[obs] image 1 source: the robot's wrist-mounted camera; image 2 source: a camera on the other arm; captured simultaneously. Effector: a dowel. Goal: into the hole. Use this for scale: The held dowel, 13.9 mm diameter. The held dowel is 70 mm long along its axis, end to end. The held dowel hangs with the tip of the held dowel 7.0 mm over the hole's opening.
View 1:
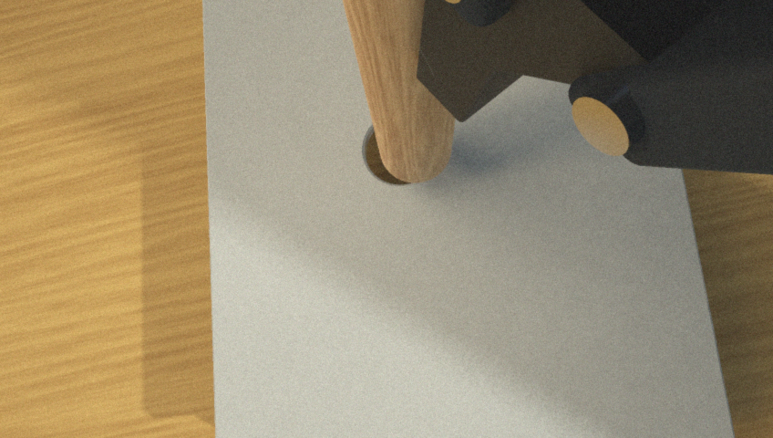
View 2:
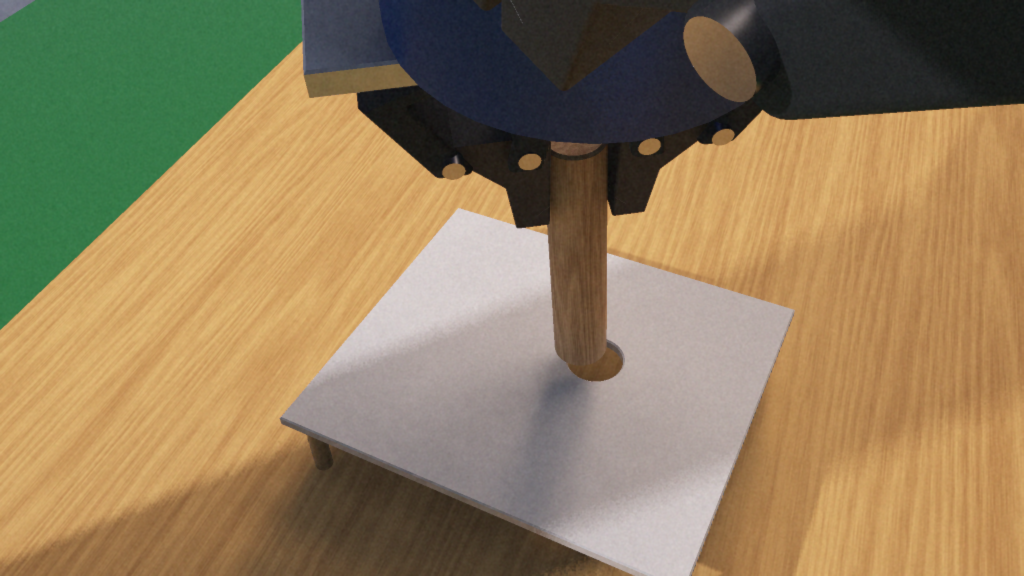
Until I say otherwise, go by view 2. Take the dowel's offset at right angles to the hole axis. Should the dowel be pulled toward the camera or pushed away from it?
pushed
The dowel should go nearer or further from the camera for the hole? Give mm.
Further, 2.1 mm.
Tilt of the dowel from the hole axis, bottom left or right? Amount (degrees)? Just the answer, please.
right, 2 degrees
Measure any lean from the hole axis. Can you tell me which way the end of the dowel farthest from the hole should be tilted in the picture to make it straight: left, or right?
Right
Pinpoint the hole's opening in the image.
(595, 358)
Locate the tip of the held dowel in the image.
(580, 346)
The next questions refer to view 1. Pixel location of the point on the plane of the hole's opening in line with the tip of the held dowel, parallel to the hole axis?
(418, 159)
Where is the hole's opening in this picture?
(400, 148)
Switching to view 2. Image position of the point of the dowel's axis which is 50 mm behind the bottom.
(576, 208)
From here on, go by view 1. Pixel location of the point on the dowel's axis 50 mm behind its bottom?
(408, 20)
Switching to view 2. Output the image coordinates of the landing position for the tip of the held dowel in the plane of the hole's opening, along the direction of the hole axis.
(580, 363)
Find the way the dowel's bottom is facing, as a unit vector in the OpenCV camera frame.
[0.07, 0.68, 0.73]
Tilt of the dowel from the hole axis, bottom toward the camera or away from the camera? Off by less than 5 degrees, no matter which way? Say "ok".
ok
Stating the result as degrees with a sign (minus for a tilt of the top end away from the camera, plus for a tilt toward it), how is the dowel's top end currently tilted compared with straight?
+4°
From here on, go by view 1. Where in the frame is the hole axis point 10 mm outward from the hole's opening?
(394, 131)
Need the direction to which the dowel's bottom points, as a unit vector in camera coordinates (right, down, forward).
[0.06, 0.19, 0.98]
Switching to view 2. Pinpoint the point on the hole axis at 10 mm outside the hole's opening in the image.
(596, 334)
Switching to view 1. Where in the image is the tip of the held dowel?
(415, 149)
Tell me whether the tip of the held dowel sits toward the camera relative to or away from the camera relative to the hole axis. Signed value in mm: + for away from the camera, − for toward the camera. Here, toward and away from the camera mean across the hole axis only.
-3.6
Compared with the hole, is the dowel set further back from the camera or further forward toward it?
Further forward
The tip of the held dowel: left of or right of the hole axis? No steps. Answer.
right
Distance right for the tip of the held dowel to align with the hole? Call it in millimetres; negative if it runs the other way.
-2.7
